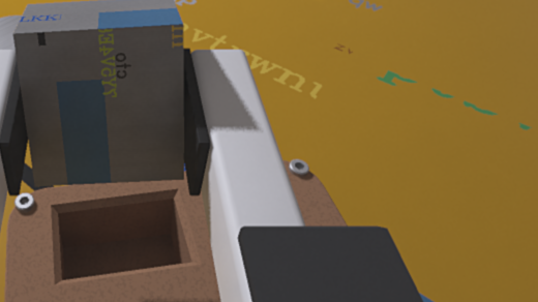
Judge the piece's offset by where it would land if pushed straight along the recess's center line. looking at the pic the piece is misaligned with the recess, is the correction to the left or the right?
to the right

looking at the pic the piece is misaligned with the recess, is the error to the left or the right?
to the left

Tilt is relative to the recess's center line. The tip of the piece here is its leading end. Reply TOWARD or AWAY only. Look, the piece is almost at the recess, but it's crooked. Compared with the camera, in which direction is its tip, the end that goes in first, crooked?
TOWARD

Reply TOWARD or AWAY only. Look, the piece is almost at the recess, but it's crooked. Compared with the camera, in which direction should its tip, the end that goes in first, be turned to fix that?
AWAY

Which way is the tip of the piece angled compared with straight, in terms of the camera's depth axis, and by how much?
Toward the camera, 14°

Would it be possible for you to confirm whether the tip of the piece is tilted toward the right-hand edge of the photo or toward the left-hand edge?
It is tilted toward the right-hand edge.

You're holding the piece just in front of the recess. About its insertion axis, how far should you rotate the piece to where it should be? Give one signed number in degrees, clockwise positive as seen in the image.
-7°

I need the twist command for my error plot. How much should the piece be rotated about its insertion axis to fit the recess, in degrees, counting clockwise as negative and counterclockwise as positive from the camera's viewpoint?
7°

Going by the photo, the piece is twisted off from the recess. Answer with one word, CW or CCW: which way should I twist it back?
CCW

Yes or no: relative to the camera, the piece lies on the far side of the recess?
No
